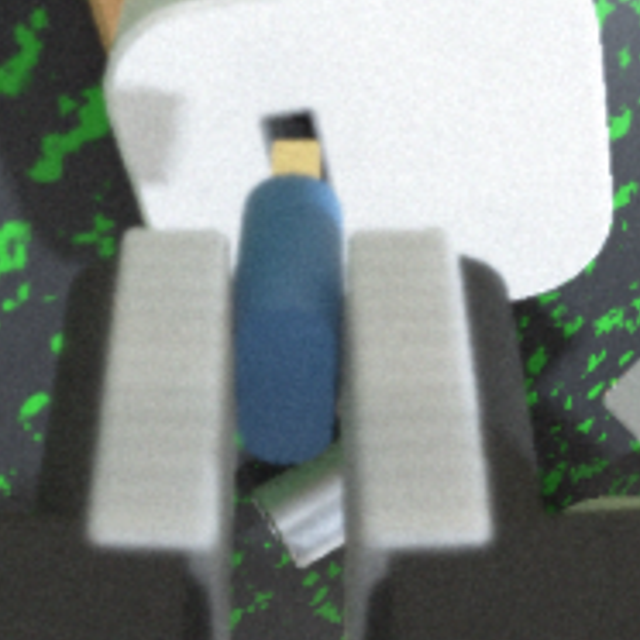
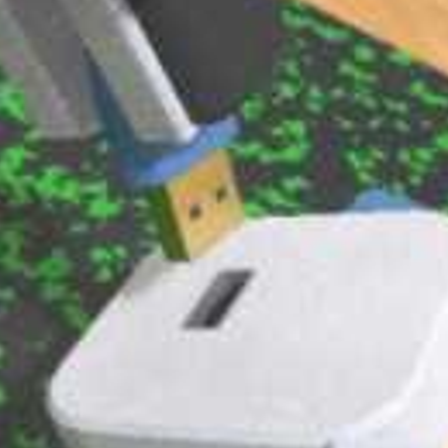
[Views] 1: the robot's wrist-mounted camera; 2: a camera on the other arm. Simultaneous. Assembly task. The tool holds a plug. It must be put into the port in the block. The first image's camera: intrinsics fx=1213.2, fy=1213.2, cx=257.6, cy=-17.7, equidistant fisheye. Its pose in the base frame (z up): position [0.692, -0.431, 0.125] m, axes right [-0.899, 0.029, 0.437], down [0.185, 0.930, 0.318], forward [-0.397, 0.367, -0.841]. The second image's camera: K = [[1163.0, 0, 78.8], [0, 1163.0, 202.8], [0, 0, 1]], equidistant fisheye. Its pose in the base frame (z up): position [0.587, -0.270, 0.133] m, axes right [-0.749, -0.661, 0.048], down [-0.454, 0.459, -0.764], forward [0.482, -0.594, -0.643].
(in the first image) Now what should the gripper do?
Tilt the plug's back end 6.8 degrees away from the camera, pivoting on its tip. Roll it 11.7 degrees counterclockwise, as seen from its back end. Move the plug 1.9 mm away from the camera. Then push it straight in.
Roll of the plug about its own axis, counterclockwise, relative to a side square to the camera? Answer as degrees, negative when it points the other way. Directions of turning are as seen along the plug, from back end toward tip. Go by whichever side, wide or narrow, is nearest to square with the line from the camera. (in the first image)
2.3
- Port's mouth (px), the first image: (299, 163)
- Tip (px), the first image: (296, 194)
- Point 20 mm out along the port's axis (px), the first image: (301, 290)
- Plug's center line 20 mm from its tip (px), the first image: (289, 312)
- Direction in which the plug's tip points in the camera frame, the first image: [0.06, -0.35, 0.94]
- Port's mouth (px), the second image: (219, 299)
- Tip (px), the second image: (206, 242)
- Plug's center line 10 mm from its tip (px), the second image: (185, 172)
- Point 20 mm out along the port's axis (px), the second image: (169, 170)
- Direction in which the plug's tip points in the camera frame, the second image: [0.31, 0.90, 0.31]
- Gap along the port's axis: 7.8 mm
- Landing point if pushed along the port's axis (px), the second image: (225, 290)
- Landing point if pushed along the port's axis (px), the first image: (295, 148)
